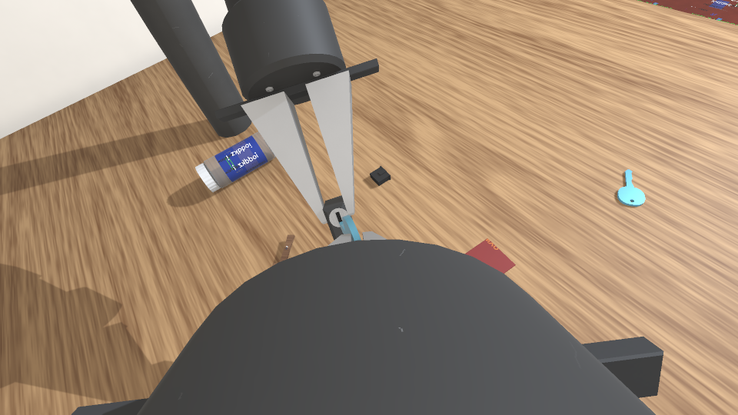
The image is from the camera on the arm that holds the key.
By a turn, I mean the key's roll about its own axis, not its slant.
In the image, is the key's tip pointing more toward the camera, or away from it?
Away
